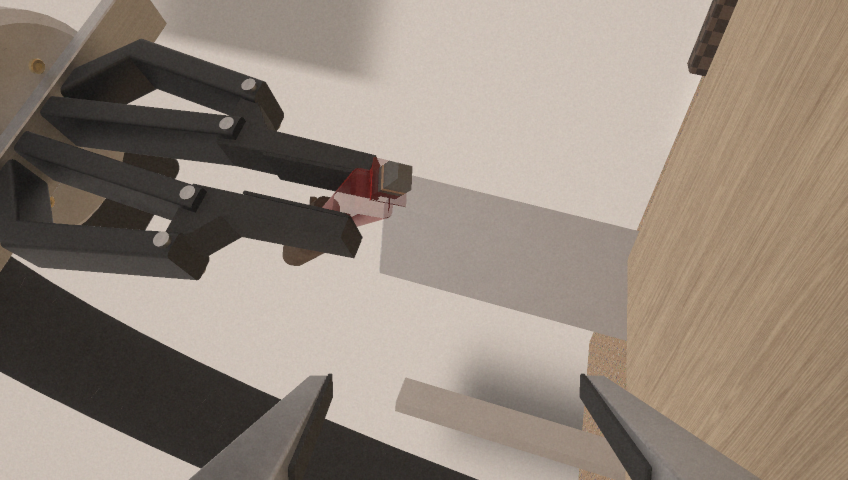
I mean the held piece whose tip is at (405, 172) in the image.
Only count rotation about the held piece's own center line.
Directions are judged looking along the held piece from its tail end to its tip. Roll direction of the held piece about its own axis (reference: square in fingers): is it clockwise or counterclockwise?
clockwise

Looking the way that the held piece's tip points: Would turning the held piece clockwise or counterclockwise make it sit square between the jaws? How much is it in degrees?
counterclockwise, 19°

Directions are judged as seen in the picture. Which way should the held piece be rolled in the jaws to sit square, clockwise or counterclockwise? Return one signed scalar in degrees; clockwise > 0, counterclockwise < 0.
19

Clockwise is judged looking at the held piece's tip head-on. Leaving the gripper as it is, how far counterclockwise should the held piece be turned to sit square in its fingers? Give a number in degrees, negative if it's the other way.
-19
